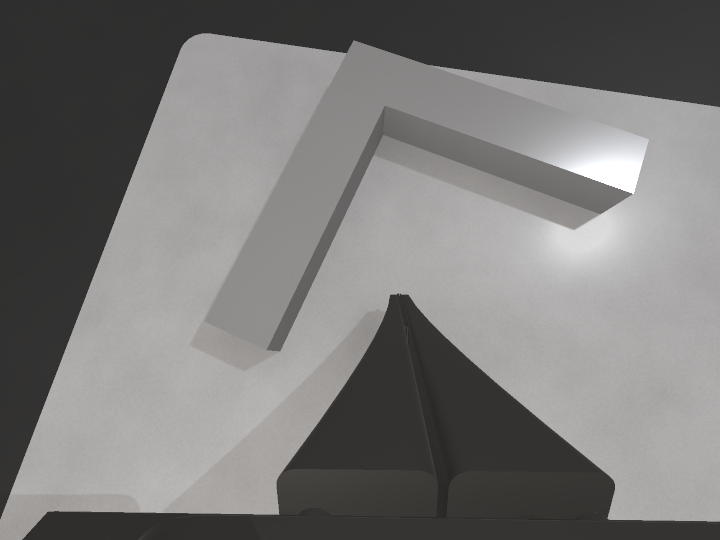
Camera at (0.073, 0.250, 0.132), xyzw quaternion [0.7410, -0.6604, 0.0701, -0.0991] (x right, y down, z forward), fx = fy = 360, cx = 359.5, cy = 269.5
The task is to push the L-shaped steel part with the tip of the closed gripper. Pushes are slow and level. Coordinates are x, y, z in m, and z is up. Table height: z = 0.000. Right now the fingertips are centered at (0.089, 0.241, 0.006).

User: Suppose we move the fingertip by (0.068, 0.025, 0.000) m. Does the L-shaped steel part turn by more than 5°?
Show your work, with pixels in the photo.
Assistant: The push goes from (398, 316) to (350, 139).
In the photo, it goes mostly up.
The center of mass is at (400, 166). Projected to the push's height, it's at (399, 170).
The push's line passes left of the center of mass.
Pushing up, left of the center of mass, turns it clockwise.
Answer: Yes
